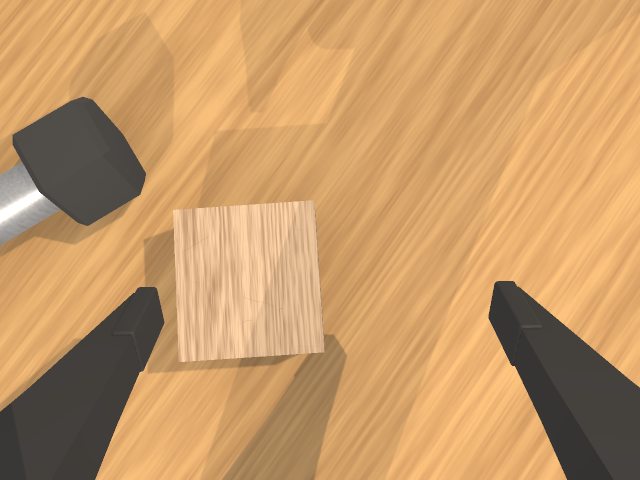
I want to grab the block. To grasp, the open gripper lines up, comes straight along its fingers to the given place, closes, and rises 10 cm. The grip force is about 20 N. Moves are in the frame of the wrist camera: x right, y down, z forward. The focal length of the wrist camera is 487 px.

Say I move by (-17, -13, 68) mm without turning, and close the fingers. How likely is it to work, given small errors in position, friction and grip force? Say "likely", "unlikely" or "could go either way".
likely
